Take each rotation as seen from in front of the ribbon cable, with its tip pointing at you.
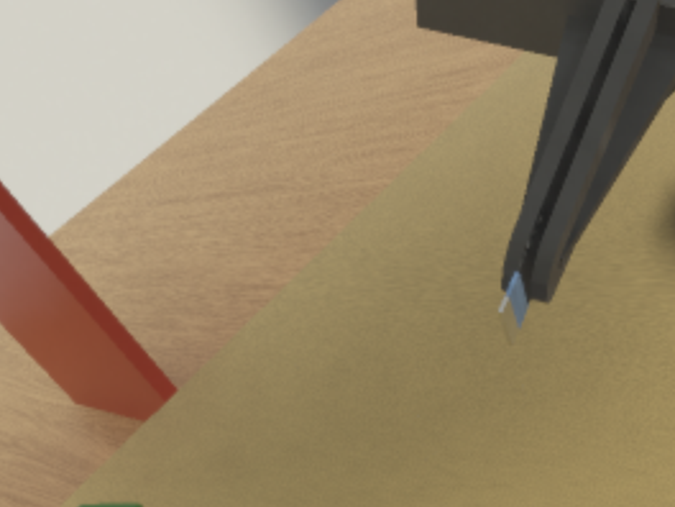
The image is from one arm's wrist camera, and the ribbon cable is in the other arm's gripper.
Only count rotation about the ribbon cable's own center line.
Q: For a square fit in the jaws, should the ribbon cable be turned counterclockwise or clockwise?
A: Clockwise

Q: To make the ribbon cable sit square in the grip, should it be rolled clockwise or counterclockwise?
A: Clockwise
